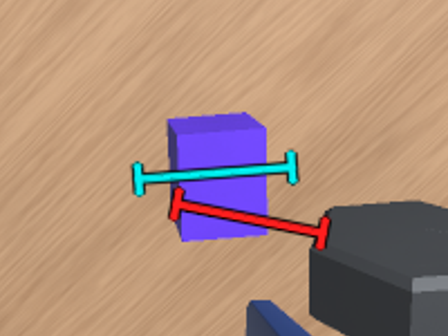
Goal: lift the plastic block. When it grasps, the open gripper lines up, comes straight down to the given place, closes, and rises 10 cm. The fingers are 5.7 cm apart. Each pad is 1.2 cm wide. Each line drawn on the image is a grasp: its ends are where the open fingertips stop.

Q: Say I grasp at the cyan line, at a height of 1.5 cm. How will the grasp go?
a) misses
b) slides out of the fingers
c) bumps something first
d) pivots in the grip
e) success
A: e
